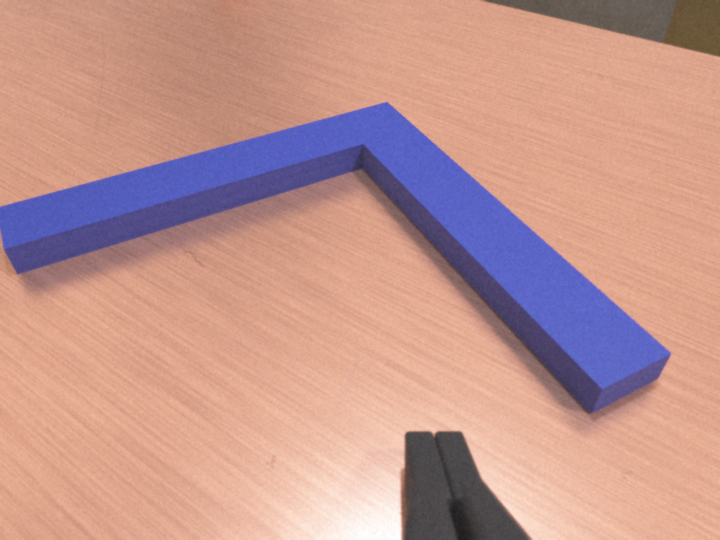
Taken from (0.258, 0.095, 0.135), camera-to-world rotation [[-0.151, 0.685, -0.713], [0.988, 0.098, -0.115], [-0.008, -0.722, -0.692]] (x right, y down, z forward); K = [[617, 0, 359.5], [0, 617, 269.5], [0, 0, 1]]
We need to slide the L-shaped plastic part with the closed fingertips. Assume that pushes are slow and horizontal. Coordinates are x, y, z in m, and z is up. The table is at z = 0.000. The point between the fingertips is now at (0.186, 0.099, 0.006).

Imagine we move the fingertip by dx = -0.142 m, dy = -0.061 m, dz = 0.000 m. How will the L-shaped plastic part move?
It slides along with almost no turn.

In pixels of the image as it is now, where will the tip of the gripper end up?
(305, 121)

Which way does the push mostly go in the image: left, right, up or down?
up

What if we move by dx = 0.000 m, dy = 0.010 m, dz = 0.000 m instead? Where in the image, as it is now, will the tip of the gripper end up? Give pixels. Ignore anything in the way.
(480, 468)

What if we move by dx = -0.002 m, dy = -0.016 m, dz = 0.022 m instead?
(366, 390)

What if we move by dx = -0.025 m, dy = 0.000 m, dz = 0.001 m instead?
(442, 370)

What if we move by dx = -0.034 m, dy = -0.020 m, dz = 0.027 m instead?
(367, 263)
